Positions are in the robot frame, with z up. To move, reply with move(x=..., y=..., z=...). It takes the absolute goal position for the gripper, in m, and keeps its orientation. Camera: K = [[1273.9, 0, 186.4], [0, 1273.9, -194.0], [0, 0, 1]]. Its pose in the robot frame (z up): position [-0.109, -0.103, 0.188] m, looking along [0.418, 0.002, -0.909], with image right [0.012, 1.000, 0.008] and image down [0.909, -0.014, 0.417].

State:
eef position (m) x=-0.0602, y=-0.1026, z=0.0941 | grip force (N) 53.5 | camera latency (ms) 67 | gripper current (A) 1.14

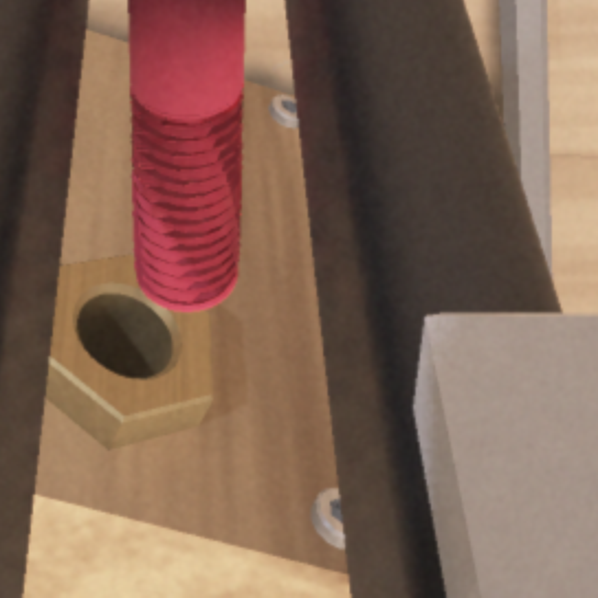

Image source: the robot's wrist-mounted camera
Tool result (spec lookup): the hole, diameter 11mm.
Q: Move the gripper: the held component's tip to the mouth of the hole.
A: move(x=-0.0413, y=-0.1091, z=0.0832)
